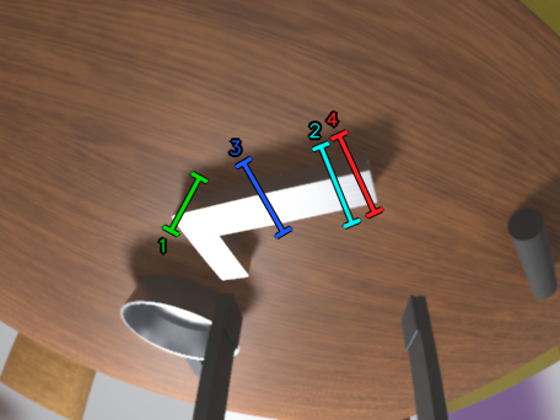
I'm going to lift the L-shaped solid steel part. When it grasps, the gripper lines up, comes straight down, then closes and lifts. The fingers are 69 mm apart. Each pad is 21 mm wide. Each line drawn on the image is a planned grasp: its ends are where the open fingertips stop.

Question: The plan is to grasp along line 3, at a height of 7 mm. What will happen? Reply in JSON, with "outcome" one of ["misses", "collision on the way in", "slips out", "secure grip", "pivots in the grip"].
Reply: {"outcome": "secure grip"}
